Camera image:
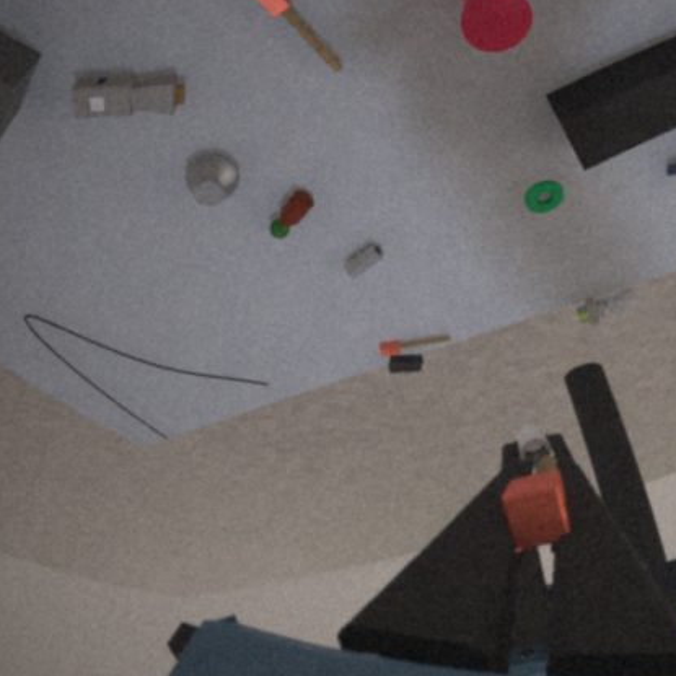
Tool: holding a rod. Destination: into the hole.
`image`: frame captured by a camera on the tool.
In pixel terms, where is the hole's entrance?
(536, 454)

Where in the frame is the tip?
(547, 463)

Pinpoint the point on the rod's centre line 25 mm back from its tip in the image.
(544, 477)

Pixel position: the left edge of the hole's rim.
(524, 454)

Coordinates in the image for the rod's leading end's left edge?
(538, 464)

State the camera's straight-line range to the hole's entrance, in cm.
16.5 cm

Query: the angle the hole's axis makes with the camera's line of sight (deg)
12

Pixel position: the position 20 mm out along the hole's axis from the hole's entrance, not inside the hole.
(541, 468)

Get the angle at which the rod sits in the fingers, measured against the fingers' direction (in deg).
26

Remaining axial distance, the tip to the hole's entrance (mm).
Unclear when looking along the axis: probably 0 to 10 mm. A look from the side would settle it.

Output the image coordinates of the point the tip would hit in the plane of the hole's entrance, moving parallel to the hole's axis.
(546, 461)

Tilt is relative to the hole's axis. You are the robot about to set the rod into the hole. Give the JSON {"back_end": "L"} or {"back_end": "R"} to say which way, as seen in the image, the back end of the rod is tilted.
{"back_end": "L"}

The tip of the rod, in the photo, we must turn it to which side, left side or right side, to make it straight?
left

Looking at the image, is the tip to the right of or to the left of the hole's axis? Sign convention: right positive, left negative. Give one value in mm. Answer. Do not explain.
3

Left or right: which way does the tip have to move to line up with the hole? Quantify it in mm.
3 mm left

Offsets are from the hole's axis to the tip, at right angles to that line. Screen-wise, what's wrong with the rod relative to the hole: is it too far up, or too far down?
It's too far down on the screen.

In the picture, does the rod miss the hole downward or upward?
It misses downward in the picture.

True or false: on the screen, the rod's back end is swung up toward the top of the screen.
True

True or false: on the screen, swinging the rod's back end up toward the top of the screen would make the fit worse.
True
